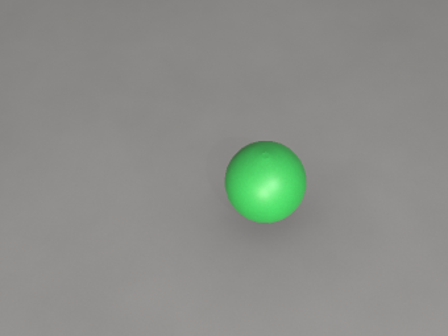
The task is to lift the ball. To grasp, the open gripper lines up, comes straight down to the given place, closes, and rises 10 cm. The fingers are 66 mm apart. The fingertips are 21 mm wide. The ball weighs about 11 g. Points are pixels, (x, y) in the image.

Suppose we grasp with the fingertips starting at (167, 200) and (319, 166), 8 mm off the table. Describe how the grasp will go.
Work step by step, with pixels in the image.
Way in: clear.
The fingers overlap it by 25 mm from their tips.
Width at the pads: 32 mm
Once gripped, the pads press on it head-on.
Weight: about 11 g
Center of mass: (265, 182), 7 mm horizontally from the middle of where it's gripped
The pads can hold that.
Answer: It's held firmly, and lifts cleanly.
